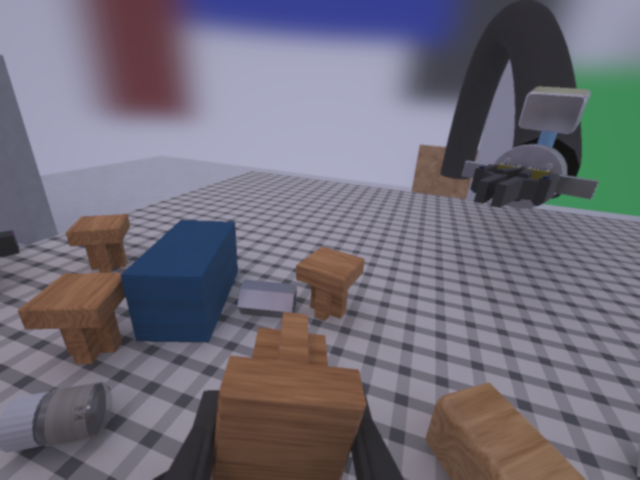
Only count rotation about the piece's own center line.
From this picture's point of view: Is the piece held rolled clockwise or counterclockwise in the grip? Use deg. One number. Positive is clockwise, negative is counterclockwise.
+8
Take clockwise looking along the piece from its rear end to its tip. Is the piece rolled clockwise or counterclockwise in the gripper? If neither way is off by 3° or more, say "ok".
clockwise
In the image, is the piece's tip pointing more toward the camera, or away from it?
away
